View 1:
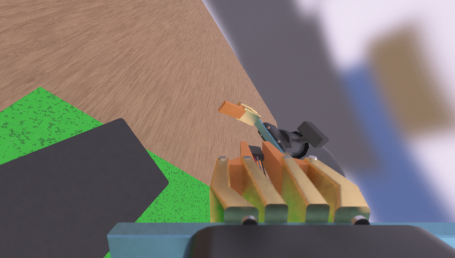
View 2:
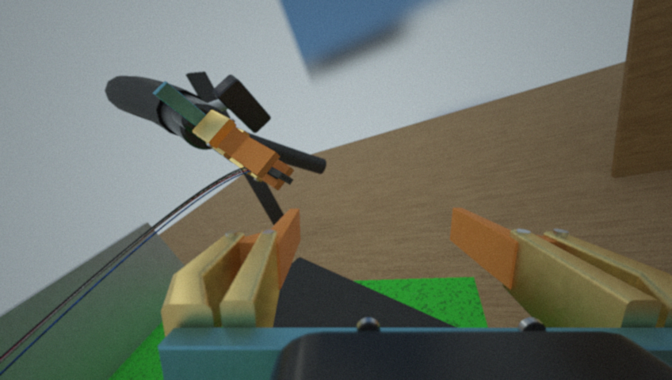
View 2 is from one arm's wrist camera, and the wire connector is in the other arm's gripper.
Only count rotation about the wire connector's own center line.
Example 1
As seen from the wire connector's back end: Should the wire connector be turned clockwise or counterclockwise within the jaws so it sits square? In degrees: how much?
Counterclockwise, 7.6°

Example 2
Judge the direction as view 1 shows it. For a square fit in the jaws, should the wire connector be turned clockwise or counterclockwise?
Counterclockwise

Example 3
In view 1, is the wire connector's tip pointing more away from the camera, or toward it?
Away
